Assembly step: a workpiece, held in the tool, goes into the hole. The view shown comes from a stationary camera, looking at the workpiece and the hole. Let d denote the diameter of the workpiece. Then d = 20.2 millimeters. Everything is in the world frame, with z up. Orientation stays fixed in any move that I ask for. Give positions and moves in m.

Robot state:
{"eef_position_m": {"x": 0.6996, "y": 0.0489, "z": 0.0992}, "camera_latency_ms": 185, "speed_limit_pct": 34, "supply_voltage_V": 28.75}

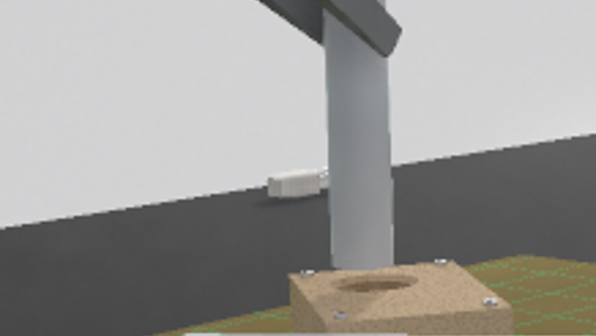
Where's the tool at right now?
{"x": 0.6996, "y": 0.0489, "z": 0.0992}

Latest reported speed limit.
34%
